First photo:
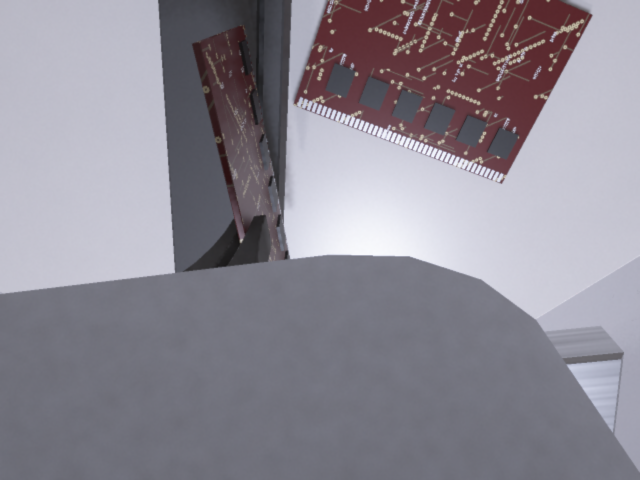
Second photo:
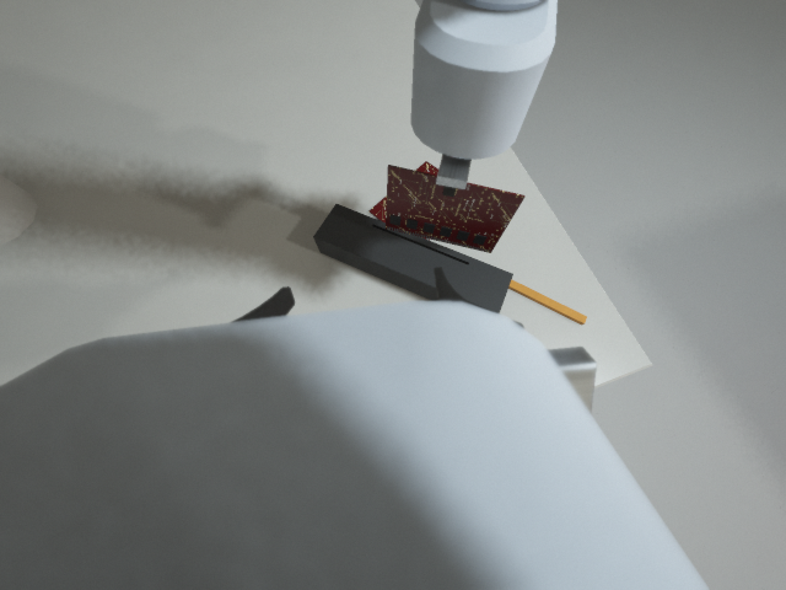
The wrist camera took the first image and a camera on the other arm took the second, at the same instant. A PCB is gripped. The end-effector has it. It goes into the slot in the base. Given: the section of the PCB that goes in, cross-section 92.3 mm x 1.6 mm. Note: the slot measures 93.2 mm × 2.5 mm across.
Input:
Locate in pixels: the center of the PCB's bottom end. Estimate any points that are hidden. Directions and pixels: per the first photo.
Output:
(270, 168)
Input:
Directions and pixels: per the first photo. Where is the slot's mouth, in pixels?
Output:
(259, 120)
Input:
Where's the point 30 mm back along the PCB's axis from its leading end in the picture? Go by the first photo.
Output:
(263, 199)
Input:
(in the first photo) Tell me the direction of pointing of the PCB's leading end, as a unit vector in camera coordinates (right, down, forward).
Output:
[-0.02, -0.44, 0.90]
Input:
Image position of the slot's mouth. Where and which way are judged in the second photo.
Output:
(419, 243)
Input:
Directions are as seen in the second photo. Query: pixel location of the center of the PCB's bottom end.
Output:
(438, 240)
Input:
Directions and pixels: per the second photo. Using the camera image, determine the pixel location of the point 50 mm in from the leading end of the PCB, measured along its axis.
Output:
(450, 199)
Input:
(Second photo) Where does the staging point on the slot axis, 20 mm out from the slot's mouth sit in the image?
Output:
(420, 230)
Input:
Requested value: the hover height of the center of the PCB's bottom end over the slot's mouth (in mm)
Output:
8.0 mm
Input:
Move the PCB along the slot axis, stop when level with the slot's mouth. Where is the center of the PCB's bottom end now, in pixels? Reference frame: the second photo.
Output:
(437, 245)
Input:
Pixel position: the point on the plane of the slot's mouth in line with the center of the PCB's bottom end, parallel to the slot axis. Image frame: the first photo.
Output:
(273, 162)
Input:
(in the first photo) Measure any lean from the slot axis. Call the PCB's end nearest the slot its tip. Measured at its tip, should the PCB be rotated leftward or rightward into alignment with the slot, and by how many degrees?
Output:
Rightward, 3°
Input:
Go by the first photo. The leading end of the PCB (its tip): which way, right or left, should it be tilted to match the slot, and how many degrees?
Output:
Right, 3°
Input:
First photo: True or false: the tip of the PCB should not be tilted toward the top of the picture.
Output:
True
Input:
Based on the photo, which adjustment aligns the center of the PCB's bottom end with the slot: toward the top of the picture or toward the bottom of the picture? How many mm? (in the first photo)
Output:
Up, 15.0 mm
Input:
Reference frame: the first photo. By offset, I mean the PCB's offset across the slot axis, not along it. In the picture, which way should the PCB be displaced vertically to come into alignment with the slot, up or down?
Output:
Up
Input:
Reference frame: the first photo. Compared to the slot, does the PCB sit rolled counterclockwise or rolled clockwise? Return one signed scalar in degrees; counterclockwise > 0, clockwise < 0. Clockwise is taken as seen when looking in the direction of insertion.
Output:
12
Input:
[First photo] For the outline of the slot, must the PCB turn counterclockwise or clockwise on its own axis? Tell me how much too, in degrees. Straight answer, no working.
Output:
Clockwise, 12°
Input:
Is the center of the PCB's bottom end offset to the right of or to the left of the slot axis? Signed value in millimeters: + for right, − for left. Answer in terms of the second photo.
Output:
15.6
